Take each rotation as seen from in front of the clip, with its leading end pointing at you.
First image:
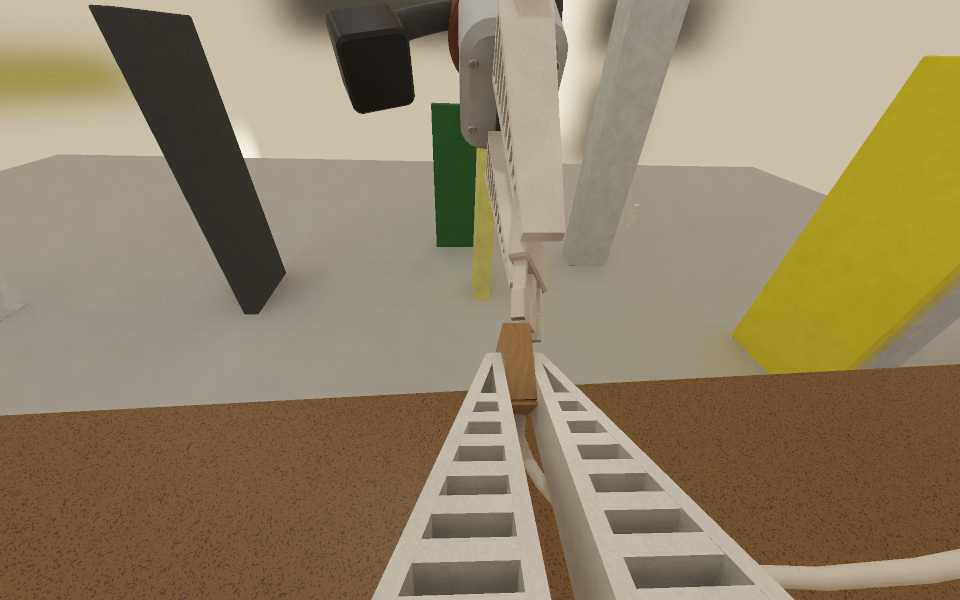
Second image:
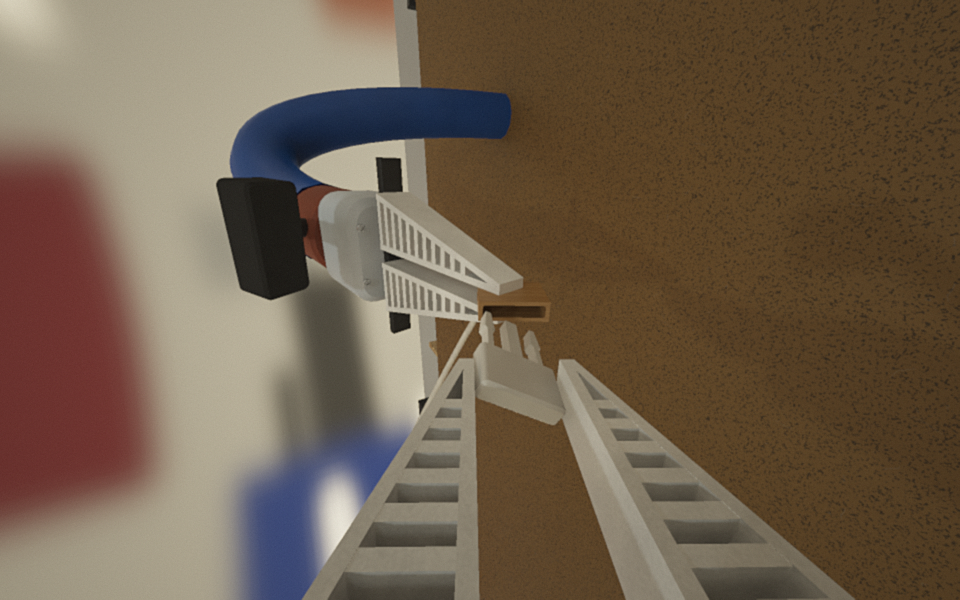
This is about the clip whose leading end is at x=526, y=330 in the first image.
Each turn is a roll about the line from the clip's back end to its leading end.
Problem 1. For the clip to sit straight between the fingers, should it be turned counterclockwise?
No
